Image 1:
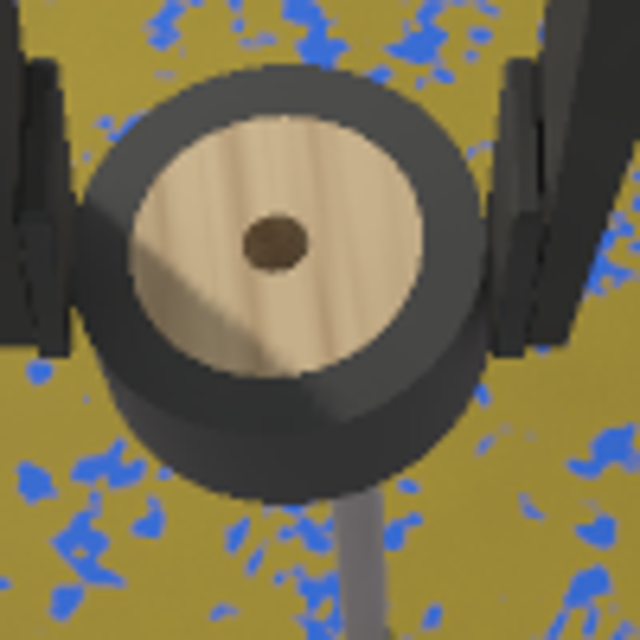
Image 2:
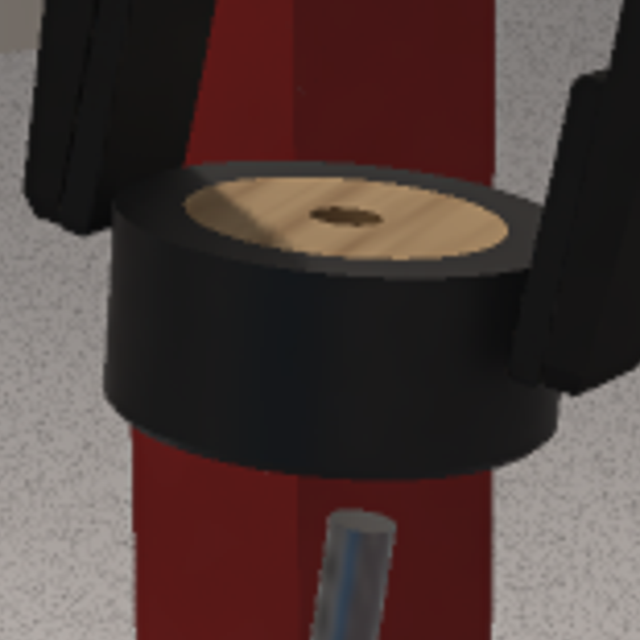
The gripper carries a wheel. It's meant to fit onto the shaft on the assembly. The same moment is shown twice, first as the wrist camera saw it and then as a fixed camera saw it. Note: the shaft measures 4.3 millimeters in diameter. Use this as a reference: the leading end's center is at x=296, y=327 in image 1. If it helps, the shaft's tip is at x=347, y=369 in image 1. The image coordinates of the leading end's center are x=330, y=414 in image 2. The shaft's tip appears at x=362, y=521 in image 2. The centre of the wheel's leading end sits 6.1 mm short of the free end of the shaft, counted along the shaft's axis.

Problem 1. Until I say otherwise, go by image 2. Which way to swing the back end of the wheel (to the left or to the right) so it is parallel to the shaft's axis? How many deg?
right, 4.0 degrees
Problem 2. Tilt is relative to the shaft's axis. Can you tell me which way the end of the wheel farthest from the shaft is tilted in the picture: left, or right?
Left
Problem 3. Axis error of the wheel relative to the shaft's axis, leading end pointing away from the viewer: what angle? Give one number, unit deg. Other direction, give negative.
-0.1
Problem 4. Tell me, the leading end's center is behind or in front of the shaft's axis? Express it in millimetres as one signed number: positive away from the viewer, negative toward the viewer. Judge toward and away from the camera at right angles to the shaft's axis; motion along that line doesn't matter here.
+1.8
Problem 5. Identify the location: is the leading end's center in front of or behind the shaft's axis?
behind
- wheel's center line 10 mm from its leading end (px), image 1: x=280, y=263
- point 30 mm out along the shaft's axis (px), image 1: x=333, y=159
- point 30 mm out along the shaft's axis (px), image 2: x=435, y=59
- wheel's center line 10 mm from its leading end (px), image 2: x=342, y=261
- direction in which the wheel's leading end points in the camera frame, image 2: [-0.08, 0.93, 0.36]
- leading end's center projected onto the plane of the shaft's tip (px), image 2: x=316, y=505
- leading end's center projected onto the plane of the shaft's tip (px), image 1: x=300, y=365
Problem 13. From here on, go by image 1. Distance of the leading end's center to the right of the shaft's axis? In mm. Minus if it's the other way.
-3.5
